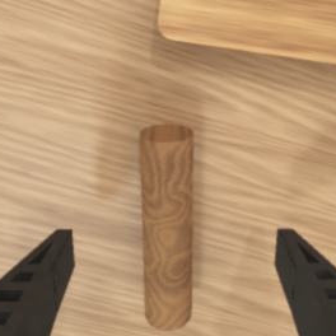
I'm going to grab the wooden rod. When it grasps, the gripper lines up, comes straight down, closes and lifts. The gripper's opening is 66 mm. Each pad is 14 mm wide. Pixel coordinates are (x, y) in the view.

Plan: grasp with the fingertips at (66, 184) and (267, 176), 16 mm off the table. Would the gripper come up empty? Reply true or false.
true
